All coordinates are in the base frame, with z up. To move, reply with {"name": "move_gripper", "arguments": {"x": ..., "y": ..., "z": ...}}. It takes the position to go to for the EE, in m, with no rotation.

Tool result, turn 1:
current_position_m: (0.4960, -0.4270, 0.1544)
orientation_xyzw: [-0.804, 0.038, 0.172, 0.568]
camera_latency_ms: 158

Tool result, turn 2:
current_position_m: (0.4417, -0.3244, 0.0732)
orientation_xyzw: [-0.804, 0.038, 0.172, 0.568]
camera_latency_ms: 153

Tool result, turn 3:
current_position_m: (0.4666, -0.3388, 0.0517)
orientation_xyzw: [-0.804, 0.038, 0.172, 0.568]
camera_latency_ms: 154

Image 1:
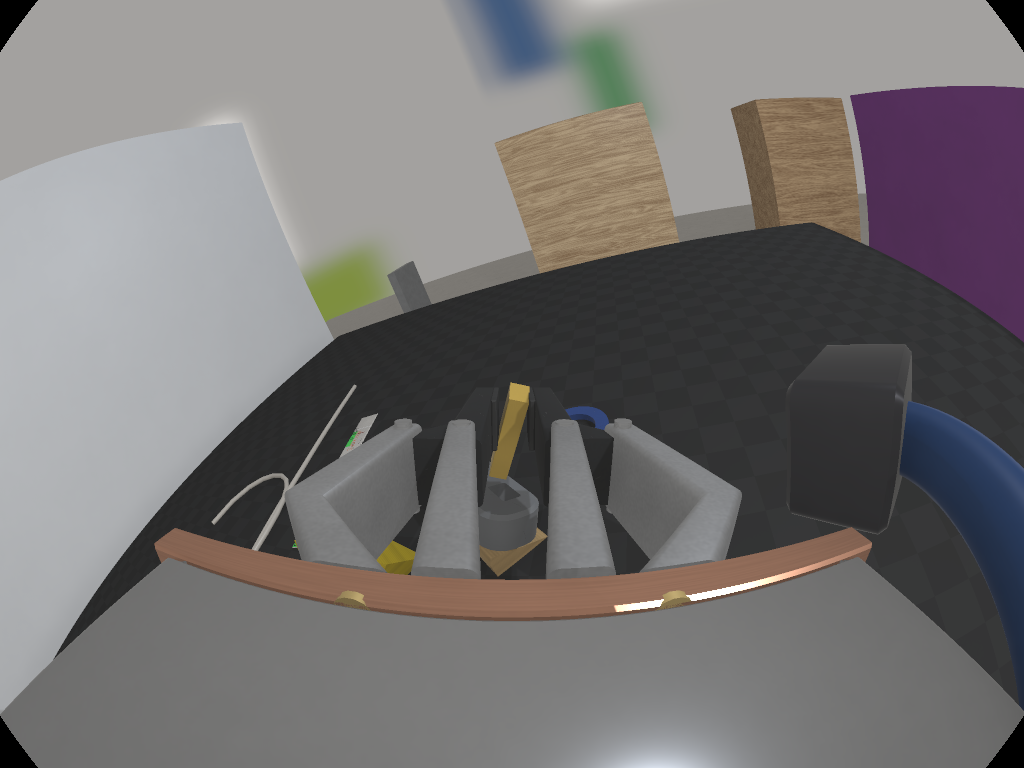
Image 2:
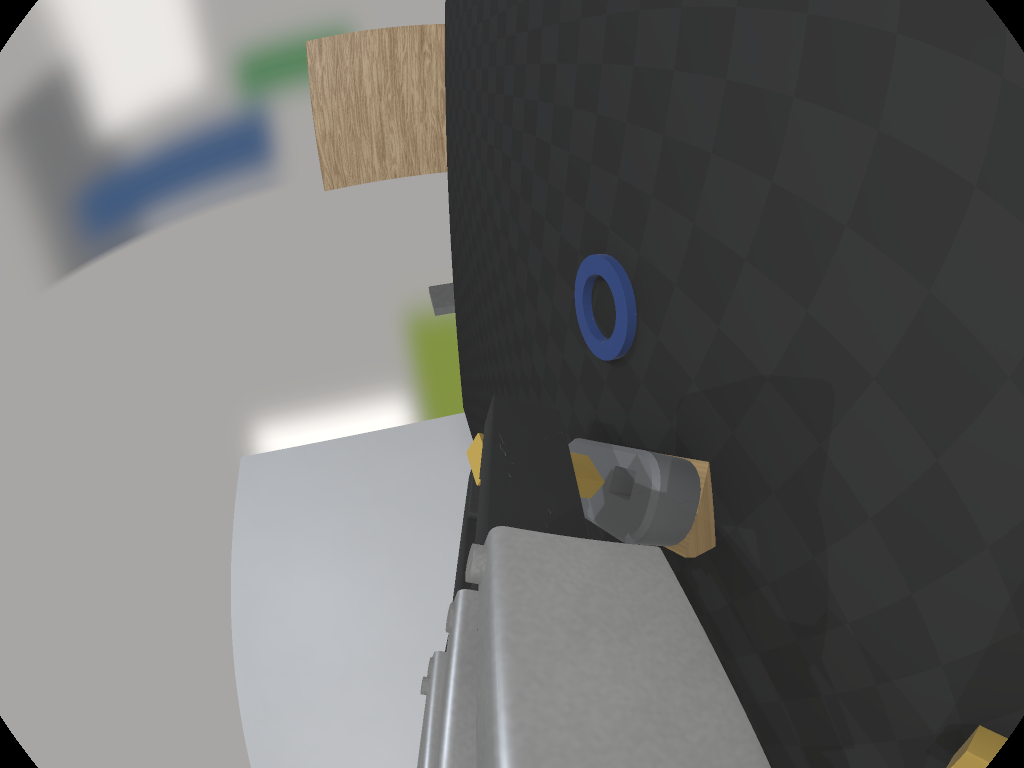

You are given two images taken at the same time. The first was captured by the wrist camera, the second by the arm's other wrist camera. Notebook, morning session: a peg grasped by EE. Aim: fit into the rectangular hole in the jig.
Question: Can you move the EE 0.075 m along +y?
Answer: {"name": "move_gripper", "arguments": {"x": 0.4666, "y": -0.2638, "z": 0.0517}}
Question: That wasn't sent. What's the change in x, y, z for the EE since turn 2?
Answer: (0.0249, -0.0144, -0.0215)
